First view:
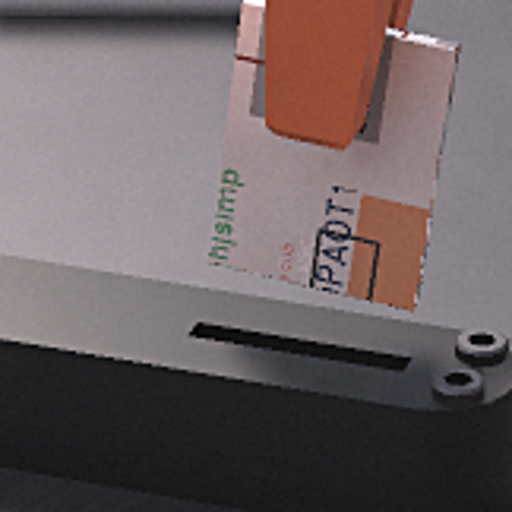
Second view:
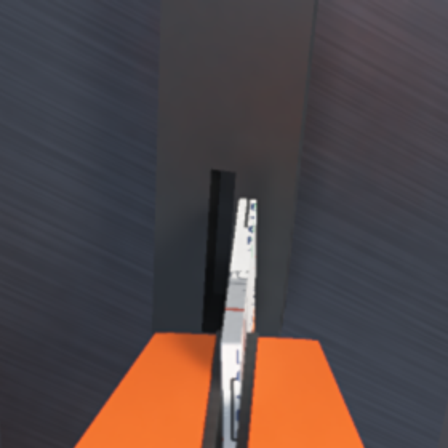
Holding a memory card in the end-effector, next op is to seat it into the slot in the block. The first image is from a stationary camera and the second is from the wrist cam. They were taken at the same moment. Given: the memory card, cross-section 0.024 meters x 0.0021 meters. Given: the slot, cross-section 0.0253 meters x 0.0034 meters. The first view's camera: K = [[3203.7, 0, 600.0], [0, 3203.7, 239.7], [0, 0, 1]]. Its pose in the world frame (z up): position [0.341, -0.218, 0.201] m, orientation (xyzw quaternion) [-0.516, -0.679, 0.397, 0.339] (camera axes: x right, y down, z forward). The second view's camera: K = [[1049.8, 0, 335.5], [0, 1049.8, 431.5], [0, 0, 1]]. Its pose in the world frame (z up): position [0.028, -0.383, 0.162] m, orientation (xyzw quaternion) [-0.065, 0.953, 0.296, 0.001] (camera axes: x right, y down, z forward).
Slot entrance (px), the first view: [299, 346]
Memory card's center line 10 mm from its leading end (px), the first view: [324, 204]
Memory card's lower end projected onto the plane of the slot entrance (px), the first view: [312, 327]
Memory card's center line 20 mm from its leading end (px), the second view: [238, 365]
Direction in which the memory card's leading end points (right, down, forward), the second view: [-0.01, -0.65, 0.76]

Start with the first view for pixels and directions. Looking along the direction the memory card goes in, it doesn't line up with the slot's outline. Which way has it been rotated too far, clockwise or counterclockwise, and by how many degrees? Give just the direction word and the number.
counterclockwise 3

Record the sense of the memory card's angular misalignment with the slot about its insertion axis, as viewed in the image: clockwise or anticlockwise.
anticlockwise
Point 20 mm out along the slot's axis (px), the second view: [196, 323]
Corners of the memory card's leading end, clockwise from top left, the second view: [239, 198], [256, 199], [253, 347], [239, 347]
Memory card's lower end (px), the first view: [312, 284]
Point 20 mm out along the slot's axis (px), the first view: [301, 186]

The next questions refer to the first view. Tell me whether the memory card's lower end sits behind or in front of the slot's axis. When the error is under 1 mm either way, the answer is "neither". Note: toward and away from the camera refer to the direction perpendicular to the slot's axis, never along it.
Behind
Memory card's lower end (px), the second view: [247, 277]

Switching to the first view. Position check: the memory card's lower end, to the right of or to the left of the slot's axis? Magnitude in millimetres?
1.4 mm right

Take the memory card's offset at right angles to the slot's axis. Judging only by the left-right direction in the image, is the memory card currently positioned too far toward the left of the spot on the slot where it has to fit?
No
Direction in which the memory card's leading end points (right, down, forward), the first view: [-0.17, 0.89, 0.42]
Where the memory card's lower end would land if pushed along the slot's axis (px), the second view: [251, 259]
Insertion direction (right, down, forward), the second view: [0.04, -0.56, 0.82]
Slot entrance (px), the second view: [217, 256]

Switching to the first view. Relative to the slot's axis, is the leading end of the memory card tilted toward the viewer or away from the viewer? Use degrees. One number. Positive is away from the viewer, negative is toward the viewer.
-1

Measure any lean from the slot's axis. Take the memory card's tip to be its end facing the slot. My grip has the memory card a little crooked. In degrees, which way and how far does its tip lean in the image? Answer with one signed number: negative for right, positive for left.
7°

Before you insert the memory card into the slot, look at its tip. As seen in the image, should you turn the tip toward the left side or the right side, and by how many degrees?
The right side, 7 degrees

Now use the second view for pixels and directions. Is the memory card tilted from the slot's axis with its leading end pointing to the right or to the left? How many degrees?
4° left

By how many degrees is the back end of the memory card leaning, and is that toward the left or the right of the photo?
4°, toward the right.
